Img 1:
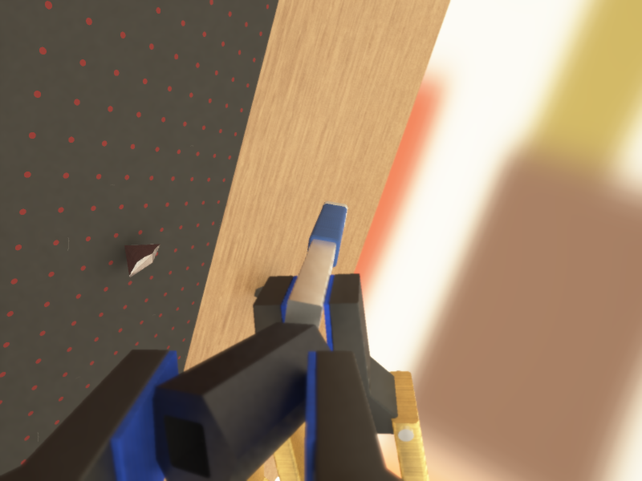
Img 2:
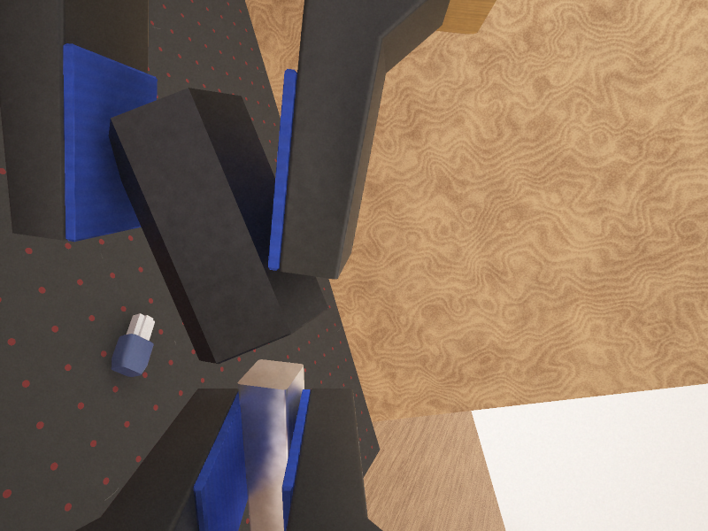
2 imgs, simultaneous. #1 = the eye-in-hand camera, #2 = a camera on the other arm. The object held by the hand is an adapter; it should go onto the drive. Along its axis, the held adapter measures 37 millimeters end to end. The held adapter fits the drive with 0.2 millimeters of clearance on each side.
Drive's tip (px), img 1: [302, 318]
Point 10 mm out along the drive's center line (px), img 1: [296, 338]
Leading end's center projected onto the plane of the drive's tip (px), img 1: [306, 337]
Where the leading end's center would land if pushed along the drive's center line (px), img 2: [268, 392]
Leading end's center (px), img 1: [300, 361]
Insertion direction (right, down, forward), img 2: [0.00, 0.96, 0.28]
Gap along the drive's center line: 11 mm

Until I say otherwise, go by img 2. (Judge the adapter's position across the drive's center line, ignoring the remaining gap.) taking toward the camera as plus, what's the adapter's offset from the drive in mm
+6 mm

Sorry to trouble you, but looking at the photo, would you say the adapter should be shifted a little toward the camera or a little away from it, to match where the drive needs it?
away
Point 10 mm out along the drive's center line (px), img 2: [268, 323]
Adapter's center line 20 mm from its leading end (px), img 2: [217, 223]
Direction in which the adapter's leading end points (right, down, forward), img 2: [0.37, 0.93, 0.07]
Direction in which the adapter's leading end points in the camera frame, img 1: [0.48, -0.14, 0.86]
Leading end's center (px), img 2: [264, 335]
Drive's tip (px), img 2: [271, 373]
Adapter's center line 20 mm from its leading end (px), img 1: [250, 398]

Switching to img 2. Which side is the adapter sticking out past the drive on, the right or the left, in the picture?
left

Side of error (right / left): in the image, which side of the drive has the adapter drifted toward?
Left

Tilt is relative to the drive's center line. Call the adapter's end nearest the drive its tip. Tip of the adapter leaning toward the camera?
Yes

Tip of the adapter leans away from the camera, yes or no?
No

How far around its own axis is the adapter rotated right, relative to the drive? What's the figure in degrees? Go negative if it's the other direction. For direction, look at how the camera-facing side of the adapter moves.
19

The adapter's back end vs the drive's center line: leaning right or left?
Left

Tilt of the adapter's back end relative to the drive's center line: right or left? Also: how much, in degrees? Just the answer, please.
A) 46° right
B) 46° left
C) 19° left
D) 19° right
C

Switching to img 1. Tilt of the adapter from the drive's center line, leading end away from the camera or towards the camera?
Away
